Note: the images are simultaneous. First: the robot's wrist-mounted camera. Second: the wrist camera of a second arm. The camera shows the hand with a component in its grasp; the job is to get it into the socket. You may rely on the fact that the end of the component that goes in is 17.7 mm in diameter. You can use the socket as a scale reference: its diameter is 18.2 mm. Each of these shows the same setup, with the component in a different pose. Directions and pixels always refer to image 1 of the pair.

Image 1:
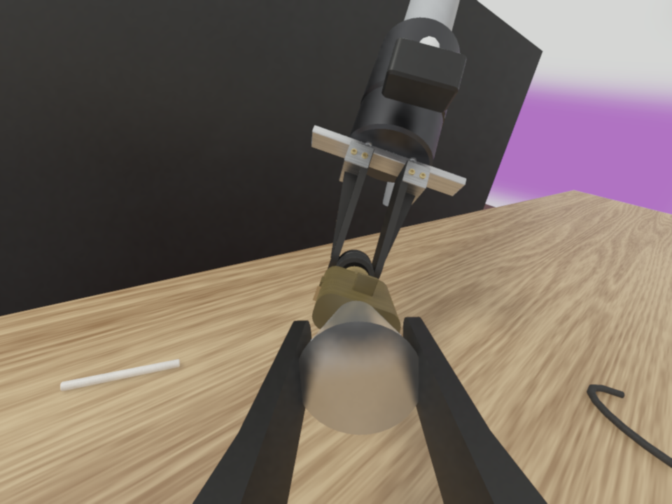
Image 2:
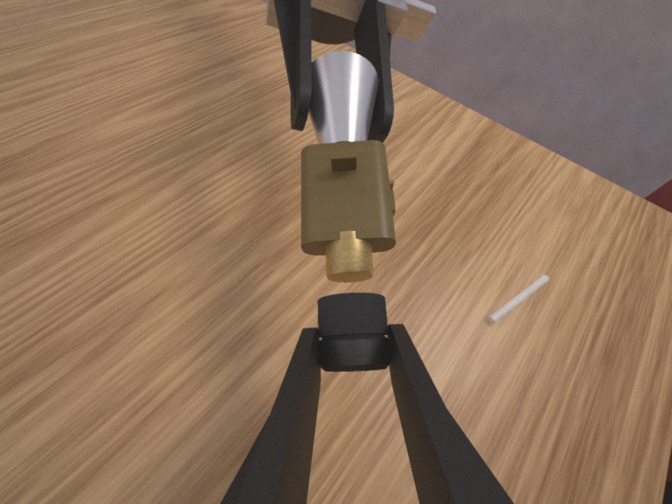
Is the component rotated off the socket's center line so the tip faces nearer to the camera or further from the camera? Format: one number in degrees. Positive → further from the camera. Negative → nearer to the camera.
0
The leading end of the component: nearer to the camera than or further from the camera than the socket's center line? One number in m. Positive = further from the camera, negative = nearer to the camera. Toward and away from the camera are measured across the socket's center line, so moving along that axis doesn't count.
0.0000
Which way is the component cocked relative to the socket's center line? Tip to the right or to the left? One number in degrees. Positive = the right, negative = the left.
0
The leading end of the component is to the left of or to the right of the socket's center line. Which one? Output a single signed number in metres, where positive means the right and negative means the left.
0.0000
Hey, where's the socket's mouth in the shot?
(354,276)

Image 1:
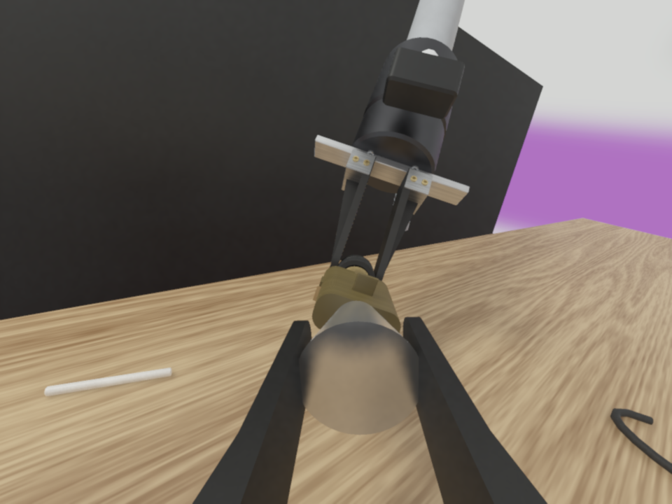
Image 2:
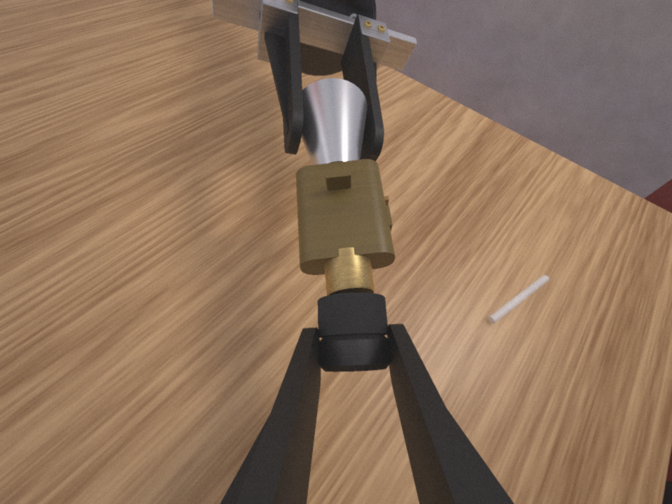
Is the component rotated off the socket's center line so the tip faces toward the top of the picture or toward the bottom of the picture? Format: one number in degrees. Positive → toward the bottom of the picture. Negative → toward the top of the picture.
-6
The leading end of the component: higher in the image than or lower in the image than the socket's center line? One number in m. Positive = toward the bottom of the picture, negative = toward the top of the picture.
0.0000
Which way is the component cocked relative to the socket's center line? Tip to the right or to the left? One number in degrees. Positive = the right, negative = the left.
-1
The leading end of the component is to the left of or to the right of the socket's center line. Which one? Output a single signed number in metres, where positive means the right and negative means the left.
0.0000
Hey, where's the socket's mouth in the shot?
(354,280)

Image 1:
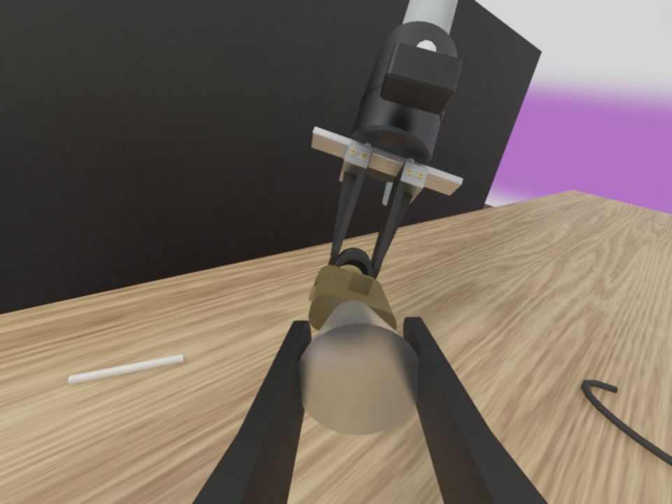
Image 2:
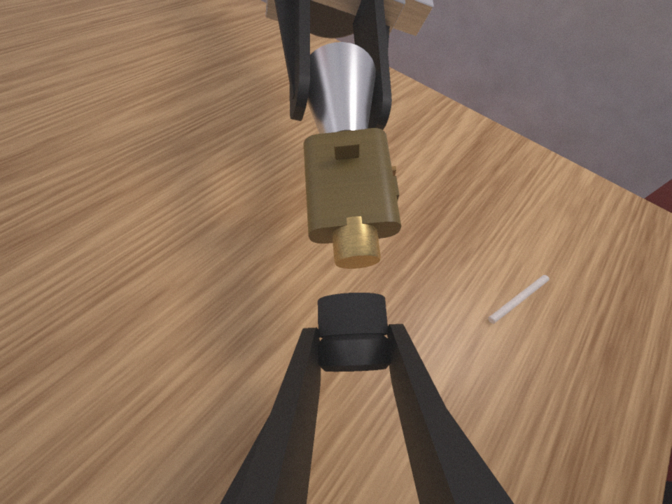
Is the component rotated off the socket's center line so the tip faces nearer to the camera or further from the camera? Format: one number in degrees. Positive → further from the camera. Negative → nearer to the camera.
-1
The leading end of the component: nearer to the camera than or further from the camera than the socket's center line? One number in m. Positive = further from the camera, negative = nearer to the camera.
-0.0008
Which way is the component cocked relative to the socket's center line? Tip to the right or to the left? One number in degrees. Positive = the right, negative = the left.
-2
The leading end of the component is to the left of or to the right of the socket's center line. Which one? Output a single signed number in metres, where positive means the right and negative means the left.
-0.0032
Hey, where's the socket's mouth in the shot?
(353,273)

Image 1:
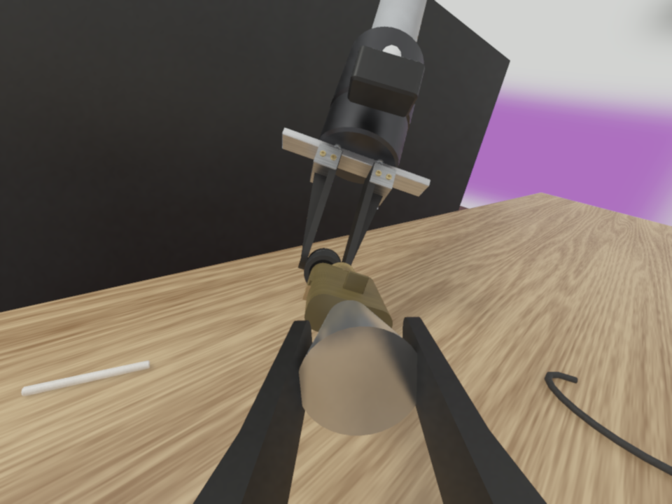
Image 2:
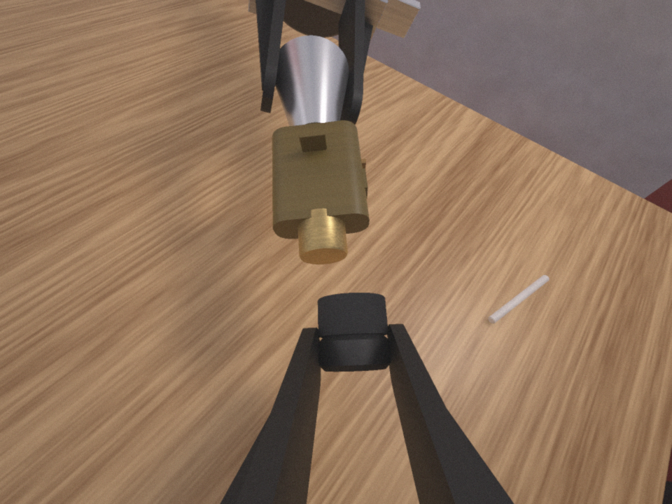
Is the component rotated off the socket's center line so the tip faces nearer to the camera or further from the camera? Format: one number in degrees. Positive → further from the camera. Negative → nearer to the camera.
-3
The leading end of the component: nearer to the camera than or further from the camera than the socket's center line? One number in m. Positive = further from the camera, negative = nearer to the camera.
-0.0024
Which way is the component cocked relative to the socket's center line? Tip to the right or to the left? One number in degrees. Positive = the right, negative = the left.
-2
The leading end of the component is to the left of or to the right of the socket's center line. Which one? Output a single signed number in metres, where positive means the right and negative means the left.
0.0105
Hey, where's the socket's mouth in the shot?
(323,273)

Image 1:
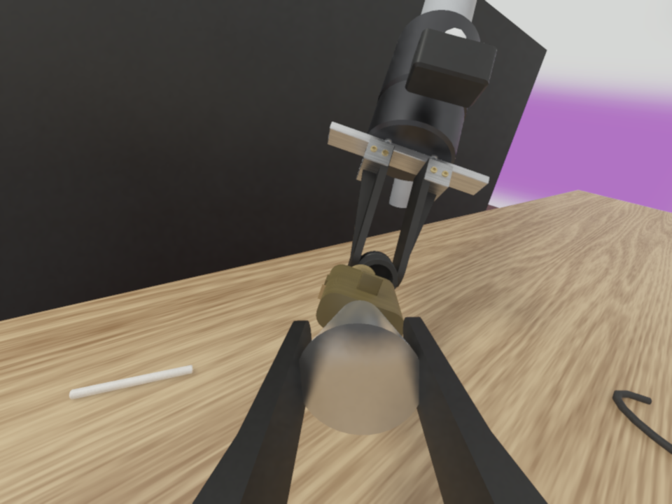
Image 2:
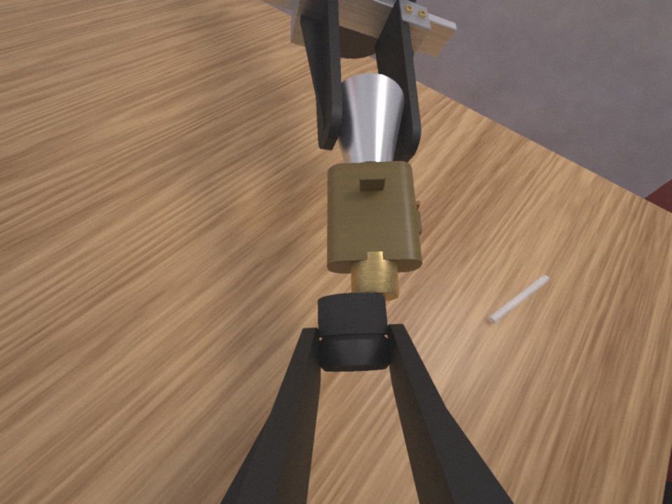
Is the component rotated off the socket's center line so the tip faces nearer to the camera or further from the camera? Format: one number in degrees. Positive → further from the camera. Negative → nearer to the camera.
-1
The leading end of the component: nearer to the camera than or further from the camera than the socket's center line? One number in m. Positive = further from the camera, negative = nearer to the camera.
-0.0023
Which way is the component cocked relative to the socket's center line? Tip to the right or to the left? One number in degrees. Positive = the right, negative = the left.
2
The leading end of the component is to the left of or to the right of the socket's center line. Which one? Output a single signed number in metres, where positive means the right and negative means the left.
-0.0091
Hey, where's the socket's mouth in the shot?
(377,279)
